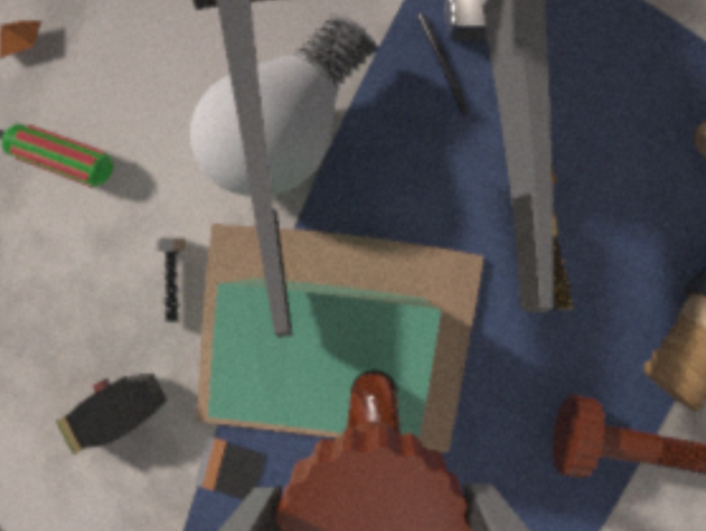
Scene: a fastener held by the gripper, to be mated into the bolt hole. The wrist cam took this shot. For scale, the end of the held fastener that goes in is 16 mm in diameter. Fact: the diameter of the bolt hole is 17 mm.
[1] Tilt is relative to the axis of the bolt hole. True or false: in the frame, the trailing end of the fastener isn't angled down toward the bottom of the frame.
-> False

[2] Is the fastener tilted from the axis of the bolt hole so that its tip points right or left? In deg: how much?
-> 0 degrees

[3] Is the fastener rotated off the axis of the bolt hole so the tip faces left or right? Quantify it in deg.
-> 0 degrees

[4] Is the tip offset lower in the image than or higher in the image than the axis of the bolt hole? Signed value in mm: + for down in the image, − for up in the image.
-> 0.0

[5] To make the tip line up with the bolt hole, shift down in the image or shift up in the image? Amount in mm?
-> 0.0 mm
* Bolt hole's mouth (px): (374, 393)
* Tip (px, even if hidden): (373, 394)
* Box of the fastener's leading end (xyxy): [352, 374, 394, 413]
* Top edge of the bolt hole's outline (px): (374, 369)
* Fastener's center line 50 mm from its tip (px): (373, 444)
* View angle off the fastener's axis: 16 degrees

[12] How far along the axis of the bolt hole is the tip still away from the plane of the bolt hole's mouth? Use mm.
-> Unclear from nearly end-on: probably 0 to 6 mm. A side view would help.
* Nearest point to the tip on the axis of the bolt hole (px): (374, 394)
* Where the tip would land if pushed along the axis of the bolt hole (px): (373, 393)
